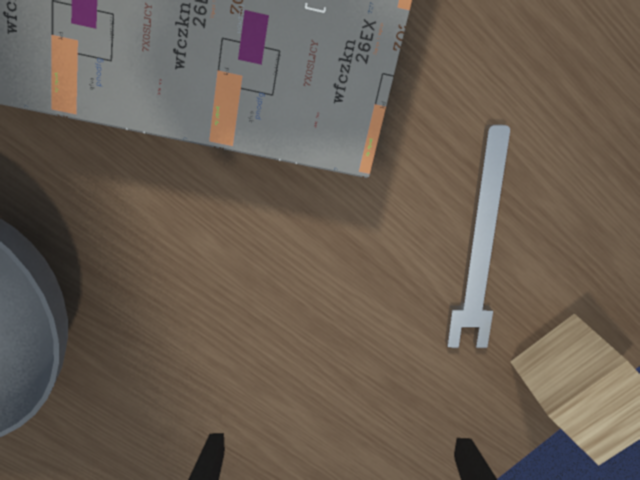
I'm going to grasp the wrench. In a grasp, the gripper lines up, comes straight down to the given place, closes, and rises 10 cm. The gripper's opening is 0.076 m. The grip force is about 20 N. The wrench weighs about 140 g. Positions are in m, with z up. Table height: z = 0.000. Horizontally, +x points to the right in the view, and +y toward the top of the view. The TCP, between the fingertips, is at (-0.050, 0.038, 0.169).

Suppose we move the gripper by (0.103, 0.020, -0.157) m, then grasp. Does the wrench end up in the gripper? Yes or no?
No

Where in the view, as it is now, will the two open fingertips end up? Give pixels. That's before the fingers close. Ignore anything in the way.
(428, 232) and (543, 235)

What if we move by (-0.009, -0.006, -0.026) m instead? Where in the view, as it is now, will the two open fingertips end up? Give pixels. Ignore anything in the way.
(215, 401) and (410, 405)

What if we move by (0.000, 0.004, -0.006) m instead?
(226, 418) and (451, 423)

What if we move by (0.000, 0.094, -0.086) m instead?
(246, 124) and (419, 129)

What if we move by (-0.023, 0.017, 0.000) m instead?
(148, 399) and (389, 404)

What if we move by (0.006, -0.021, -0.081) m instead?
(269, 352) and (415, 355)

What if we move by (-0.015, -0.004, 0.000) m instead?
(178, 450) and (407, 454)

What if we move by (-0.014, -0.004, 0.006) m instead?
(178, 468) and (417, 472)
